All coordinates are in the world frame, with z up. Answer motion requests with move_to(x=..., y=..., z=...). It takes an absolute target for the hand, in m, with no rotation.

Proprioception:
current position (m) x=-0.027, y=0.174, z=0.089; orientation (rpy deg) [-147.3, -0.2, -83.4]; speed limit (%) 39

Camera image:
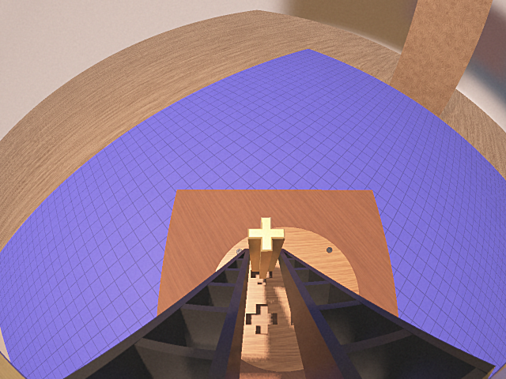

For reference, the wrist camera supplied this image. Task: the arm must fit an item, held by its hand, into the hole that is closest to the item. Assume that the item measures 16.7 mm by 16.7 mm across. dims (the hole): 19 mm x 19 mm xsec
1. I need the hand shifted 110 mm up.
move_to(x=-0.027, y=0.174, z=0.199)
